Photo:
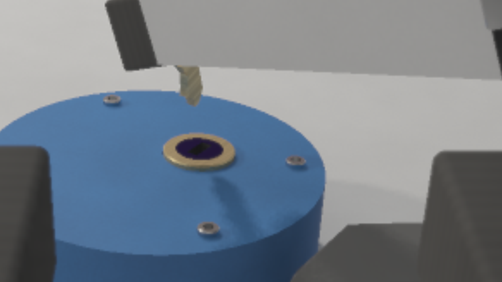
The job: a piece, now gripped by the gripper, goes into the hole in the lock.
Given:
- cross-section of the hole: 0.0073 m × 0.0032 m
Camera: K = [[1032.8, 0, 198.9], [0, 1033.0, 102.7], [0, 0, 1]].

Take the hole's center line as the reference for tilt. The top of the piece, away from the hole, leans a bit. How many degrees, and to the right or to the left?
10° to the left

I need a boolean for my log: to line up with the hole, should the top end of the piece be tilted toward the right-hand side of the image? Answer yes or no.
yes

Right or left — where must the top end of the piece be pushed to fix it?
It must be pushed to the right.

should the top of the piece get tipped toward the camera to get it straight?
no

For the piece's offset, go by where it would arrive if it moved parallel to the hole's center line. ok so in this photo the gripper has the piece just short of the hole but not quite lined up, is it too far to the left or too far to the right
too far to the left

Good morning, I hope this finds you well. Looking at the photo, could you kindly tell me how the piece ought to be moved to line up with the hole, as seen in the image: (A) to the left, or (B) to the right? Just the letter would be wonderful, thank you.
B
